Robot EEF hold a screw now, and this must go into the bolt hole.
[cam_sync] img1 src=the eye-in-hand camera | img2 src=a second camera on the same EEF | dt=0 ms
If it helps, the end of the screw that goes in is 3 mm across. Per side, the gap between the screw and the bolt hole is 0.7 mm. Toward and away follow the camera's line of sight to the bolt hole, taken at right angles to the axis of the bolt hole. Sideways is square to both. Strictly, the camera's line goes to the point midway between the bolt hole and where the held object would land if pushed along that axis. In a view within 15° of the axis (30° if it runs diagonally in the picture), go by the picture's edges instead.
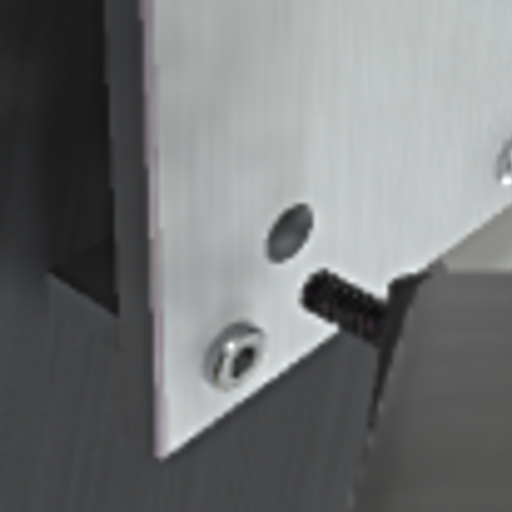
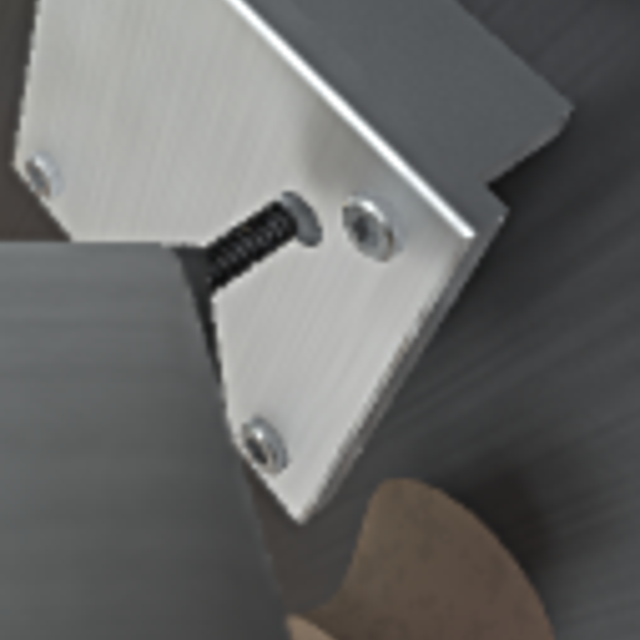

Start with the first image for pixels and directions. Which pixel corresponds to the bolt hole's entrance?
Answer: (289, 233)

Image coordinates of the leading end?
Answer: (314, 288)

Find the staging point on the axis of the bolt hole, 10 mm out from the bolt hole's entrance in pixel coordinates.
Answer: (403, 297)

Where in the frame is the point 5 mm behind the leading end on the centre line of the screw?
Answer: (369, 318)

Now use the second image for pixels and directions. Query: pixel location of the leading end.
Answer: (285, 218)

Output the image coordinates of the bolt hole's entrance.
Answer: (300, 219)

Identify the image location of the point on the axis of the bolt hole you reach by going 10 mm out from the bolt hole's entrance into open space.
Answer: (190, 289)

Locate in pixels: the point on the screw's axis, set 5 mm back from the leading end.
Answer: (229, 256)

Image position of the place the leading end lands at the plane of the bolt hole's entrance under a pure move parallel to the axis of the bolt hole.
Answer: (314, 200)

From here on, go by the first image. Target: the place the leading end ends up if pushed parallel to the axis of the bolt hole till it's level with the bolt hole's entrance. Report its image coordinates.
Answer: (284, 271)

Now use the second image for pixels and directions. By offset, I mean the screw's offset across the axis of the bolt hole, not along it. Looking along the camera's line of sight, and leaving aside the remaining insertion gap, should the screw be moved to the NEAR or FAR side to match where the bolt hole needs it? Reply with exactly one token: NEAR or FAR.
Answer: FAR

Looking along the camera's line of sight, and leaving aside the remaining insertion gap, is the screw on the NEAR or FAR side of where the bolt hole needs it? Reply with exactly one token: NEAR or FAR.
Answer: NEAR

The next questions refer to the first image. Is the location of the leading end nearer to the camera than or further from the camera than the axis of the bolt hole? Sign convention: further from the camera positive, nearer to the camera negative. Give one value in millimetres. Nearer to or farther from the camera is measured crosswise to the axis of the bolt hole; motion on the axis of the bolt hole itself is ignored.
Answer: 1.9

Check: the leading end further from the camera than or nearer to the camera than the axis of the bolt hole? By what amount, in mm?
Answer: Further, 1.9 mm
